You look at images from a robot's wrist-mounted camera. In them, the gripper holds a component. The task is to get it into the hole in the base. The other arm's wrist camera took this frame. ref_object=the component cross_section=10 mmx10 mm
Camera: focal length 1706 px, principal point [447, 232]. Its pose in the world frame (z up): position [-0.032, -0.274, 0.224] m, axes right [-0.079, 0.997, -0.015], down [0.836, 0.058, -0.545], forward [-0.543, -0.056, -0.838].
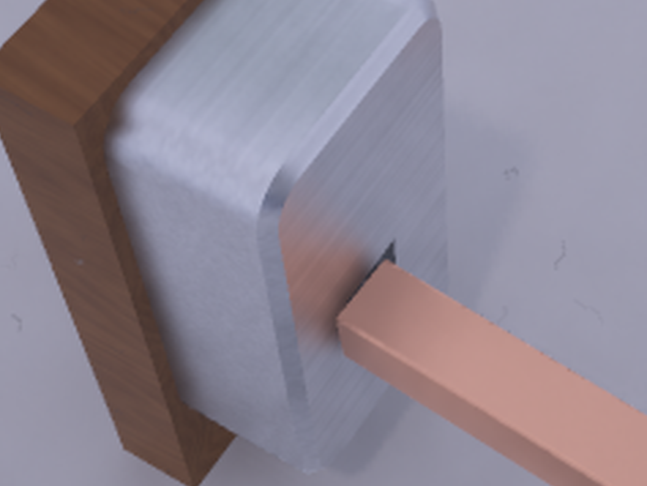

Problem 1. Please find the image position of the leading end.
[365, 307]

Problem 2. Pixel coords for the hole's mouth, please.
[372, 293]

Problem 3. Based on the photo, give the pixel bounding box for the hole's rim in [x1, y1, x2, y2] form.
[346, 239, 397, 346]

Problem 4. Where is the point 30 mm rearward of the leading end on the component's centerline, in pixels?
[575, 436]

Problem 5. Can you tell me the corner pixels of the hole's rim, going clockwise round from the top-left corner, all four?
[393, 239], [397, 284], [351, 346], [346, 303]

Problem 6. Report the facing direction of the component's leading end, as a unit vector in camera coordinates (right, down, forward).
[-0.82, -0.48, 0.33]

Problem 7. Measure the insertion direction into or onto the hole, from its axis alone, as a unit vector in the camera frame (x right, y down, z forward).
[-0.85, -0.43, 0.30]

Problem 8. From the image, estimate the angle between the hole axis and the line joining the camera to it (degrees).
72°

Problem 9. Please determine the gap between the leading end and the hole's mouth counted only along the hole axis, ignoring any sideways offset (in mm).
0.9 mm

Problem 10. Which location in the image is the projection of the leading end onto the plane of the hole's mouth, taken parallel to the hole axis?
[358, 304]

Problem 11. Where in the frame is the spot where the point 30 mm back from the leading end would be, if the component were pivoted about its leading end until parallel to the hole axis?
[584, 424]

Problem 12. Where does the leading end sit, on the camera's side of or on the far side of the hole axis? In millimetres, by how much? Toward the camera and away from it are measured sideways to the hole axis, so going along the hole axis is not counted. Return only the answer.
Camera's side, 2.7 mm

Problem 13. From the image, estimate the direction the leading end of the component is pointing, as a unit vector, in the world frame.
[-0.51, -0.86, 0.00]

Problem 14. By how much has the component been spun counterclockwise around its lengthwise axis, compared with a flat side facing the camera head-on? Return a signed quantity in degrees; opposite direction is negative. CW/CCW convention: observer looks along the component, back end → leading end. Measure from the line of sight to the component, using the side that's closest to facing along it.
-21

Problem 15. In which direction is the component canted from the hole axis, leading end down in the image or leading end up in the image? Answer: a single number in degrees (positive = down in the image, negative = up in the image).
-3

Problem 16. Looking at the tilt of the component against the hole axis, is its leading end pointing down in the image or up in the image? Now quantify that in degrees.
Up, 3°

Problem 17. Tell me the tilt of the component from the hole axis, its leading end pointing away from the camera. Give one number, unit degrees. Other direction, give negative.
+2

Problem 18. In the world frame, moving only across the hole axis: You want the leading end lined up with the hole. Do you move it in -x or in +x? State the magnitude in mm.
-x, 2.6 mm

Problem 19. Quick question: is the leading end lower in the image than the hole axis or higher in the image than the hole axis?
Lower

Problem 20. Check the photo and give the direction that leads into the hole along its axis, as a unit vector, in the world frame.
[-0.45, -0.89, 0.00]

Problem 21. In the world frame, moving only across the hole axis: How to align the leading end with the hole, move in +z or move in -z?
-z
